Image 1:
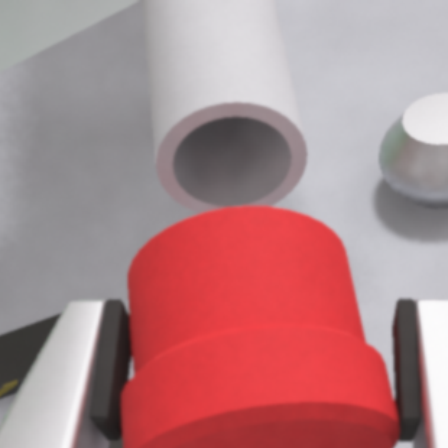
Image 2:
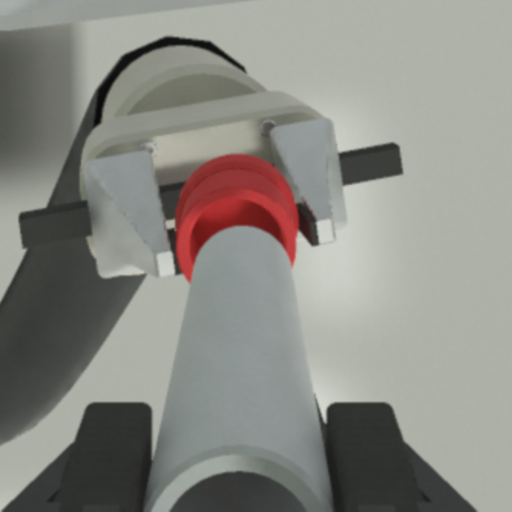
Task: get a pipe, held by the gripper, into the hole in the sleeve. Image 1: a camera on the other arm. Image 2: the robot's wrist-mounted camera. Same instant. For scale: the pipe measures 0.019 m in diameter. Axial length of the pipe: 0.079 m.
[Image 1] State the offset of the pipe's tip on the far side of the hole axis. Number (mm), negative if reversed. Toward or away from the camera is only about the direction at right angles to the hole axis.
-0.1
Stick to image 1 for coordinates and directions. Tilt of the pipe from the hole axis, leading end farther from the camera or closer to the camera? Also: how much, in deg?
closer, 4.1°
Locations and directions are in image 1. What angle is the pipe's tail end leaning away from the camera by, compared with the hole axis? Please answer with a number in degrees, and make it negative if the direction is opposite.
4.1
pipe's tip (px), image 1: (232, 164)
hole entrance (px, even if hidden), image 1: (238, 274)
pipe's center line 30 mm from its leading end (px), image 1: (210, 13)
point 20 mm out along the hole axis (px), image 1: (219, 143)
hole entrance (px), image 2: (236, 246)
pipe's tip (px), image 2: (242, 276)
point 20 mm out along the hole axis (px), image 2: (236, 285)
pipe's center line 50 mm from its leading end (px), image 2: (240, 402)
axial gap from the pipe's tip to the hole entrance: 16.2 mm
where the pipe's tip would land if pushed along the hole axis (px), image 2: (242, 246)
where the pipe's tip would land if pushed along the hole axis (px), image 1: (249, 272)
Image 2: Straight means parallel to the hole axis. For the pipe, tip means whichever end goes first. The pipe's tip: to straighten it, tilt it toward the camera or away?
Toward, by 4.0°.
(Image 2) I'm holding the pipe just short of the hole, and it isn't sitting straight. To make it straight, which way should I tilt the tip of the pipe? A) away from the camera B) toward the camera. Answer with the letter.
B
